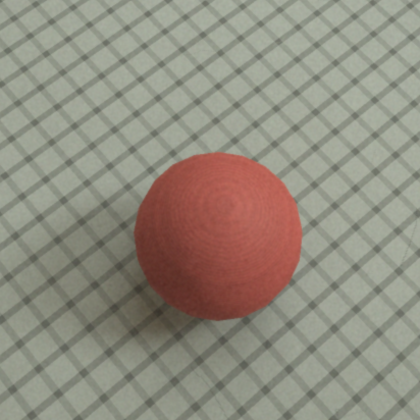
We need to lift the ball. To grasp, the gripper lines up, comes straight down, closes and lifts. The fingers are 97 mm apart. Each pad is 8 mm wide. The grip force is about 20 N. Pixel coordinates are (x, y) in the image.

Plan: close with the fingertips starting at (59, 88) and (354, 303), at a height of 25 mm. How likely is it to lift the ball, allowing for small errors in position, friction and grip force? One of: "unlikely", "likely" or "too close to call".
likely
